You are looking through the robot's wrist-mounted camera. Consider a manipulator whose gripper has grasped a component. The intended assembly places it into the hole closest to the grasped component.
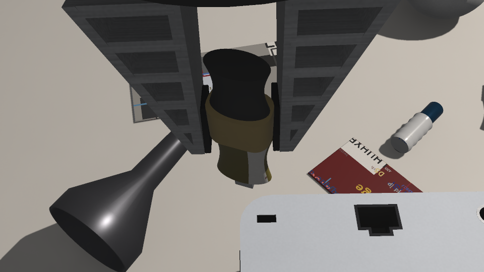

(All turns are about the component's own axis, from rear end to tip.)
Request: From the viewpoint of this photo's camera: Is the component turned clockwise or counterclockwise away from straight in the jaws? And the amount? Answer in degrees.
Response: Clockwise, 19°
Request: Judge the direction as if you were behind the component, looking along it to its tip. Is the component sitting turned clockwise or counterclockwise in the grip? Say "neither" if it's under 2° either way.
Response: Clockwise
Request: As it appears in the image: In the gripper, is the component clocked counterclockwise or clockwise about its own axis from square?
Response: Clockwise
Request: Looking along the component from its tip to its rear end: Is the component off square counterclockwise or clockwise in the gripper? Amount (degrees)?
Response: Counterclockwise, 19°
